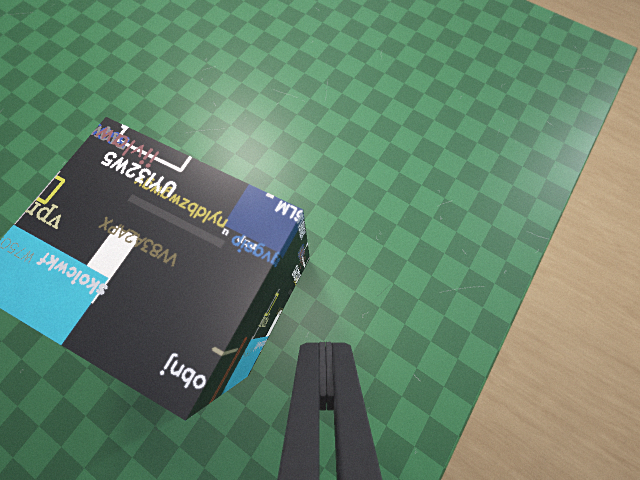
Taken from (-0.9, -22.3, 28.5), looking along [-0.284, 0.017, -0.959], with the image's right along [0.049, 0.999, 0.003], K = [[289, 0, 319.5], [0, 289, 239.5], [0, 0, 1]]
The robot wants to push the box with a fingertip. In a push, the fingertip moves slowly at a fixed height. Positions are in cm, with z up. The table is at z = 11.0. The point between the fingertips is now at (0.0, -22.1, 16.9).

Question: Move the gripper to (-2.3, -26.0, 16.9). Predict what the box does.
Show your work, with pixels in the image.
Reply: The push goes from (325, 348) to (224, 292).
In the image, it goes mostly left.
The center of mass is at (188, 267). Projected to the push's height, it's at (169, 258).
The push's line passes through the center of mass.
Pushing left, through the center of mass, slides it with almost no turn.
Answer: It slides along with almost no turn.

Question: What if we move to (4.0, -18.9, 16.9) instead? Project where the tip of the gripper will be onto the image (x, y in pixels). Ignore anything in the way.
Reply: (423, 468)
